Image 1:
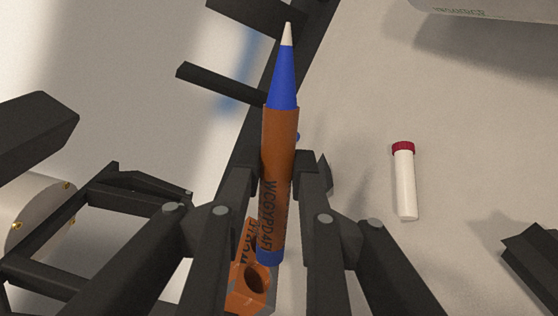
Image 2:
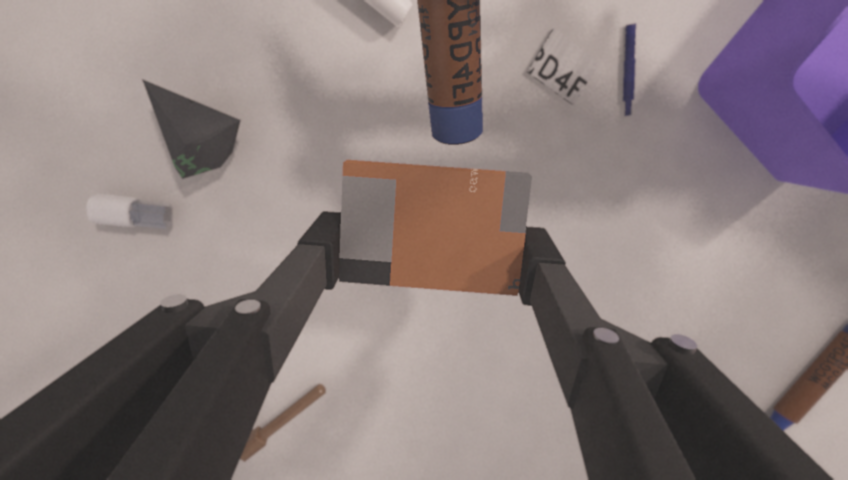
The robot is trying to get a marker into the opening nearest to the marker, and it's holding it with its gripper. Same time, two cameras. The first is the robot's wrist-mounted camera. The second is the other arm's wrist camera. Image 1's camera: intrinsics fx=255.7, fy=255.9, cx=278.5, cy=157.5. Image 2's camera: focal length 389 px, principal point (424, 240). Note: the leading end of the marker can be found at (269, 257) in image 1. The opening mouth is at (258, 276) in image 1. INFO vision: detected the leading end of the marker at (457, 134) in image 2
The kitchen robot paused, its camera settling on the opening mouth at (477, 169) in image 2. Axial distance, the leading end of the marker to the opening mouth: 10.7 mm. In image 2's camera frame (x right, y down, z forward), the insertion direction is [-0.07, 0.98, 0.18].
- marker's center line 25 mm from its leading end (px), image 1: (272, 223)
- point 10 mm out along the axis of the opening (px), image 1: (267, 269)
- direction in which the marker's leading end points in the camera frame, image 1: [-0.07, 0.91, 0.41]
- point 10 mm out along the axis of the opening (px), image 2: (480, 138)
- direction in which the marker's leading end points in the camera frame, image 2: [0.12, 0.77, 0.63]
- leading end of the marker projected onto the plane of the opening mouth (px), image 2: (454, 167)
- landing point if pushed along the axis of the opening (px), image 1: (260, 265)
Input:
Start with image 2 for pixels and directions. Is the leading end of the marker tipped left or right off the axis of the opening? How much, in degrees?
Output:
7° right
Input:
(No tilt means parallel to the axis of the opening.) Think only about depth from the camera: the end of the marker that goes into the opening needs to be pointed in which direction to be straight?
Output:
Toward the camera
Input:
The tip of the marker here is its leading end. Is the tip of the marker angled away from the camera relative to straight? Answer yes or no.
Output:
yes
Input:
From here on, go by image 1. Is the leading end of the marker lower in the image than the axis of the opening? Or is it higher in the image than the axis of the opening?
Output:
higher
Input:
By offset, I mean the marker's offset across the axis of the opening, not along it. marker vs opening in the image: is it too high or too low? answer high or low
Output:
high
